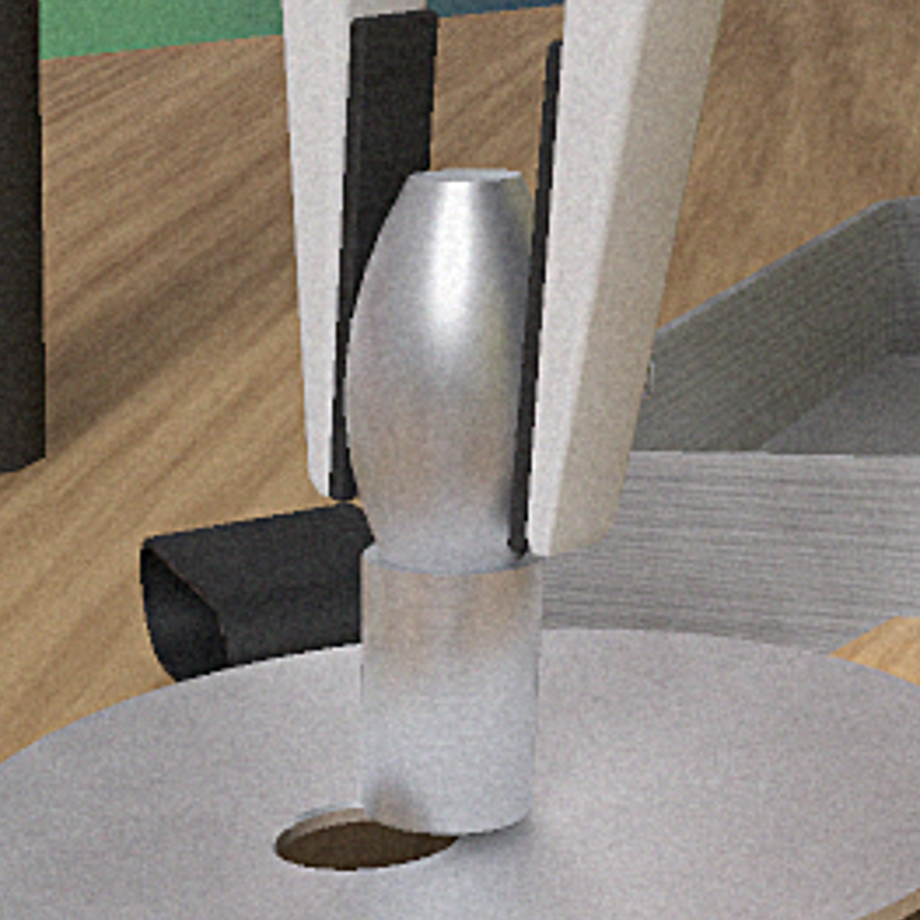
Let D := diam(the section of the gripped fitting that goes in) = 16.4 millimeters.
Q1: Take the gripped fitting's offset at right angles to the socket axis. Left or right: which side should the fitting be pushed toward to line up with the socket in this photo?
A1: left
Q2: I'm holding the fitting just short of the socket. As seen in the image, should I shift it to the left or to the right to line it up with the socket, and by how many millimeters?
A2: To the left, 8 mm
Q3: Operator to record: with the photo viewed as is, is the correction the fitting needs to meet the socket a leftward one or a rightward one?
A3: Leftward
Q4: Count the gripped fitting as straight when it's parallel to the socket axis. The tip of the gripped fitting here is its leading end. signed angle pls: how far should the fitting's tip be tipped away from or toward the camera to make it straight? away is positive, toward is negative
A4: +2°
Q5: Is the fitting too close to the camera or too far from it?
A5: Too far
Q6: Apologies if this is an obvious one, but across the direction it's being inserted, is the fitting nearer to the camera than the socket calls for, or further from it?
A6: further
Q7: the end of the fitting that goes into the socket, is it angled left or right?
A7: left
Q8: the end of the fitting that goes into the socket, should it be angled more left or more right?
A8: right
